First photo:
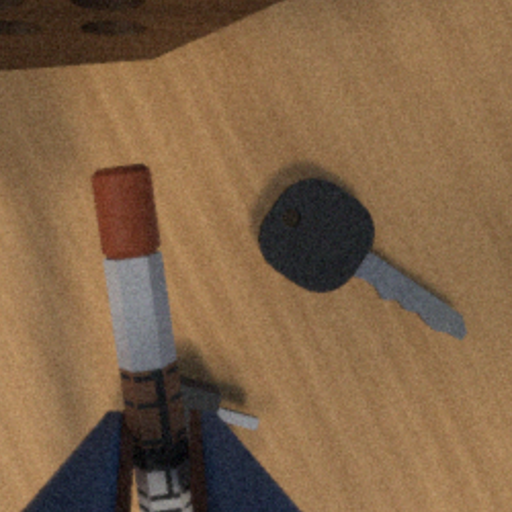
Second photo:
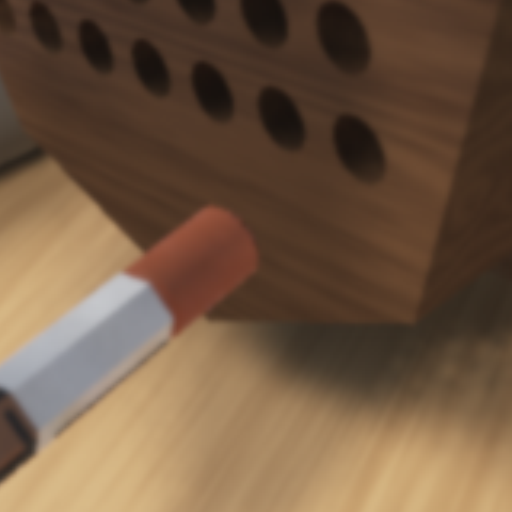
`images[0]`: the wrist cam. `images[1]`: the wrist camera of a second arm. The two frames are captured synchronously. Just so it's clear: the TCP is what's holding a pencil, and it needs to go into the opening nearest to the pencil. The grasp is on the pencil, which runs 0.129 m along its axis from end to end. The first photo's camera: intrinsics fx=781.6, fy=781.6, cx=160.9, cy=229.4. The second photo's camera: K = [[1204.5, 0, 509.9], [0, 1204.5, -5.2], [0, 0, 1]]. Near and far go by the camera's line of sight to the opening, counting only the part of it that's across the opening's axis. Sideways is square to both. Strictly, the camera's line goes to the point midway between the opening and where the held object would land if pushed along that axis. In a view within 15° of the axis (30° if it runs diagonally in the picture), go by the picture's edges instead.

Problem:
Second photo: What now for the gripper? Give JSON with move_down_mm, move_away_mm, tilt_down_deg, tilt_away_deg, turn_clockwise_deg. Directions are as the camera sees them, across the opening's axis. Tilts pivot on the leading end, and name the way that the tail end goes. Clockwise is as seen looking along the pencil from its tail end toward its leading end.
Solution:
{"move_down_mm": -1.5, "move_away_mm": 0.0, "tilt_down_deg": -8, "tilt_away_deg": 4, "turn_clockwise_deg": 0}

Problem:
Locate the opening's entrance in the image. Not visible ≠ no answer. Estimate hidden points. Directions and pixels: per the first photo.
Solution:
(113, 28)

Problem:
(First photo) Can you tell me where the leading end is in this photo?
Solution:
(119, 166)

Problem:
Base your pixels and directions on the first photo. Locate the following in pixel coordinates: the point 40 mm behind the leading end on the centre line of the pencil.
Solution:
(157, 434)

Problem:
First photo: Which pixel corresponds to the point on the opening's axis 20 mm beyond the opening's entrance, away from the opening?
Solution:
(113, 170)

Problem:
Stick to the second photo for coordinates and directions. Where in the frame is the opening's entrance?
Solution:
(358, 149)

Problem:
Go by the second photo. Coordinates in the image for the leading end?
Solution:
(234, 235)

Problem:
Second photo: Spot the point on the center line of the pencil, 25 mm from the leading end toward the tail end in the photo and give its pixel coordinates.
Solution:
(46, 387)

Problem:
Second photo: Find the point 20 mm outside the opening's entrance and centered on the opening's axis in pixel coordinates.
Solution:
(222, 226)

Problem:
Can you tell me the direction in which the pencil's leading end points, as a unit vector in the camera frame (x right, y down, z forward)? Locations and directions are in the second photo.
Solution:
[0.53, -0.42, 0.74]

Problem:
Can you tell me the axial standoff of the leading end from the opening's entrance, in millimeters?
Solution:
19 mm

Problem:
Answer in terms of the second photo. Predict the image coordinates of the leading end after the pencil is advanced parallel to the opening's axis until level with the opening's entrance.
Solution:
(364, 160)

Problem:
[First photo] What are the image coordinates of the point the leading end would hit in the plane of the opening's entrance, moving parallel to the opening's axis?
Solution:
(119, 30)

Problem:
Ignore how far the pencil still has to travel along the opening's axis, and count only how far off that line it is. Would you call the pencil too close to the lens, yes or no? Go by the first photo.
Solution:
No

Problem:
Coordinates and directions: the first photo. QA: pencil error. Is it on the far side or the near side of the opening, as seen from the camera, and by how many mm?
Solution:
Far side, 1 mm
